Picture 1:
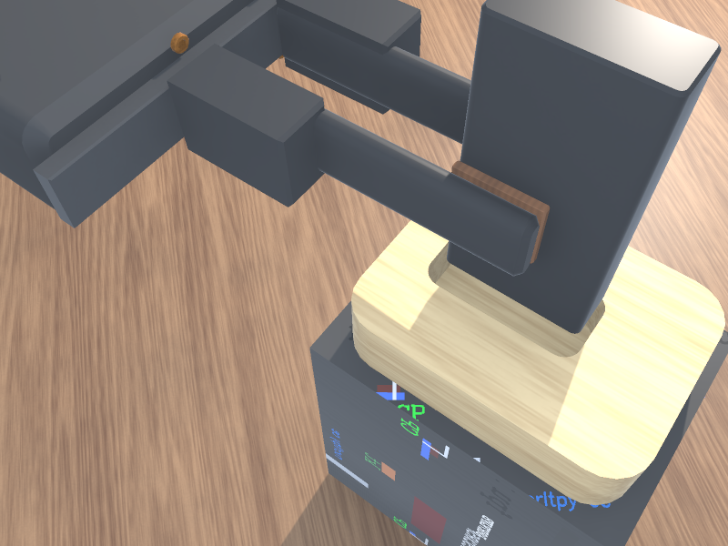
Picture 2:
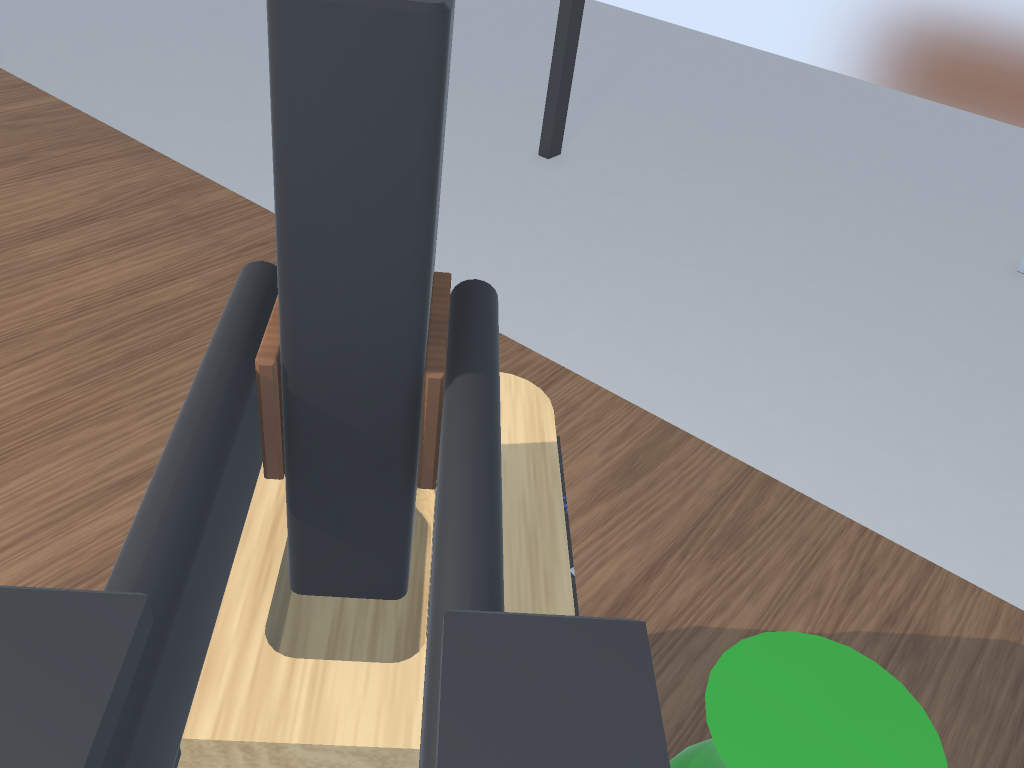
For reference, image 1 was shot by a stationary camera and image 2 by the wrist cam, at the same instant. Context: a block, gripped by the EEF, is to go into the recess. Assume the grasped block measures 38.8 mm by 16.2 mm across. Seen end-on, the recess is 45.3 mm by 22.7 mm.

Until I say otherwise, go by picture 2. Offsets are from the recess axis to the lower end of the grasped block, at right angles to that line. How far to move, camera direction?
1 mm toward the camera.
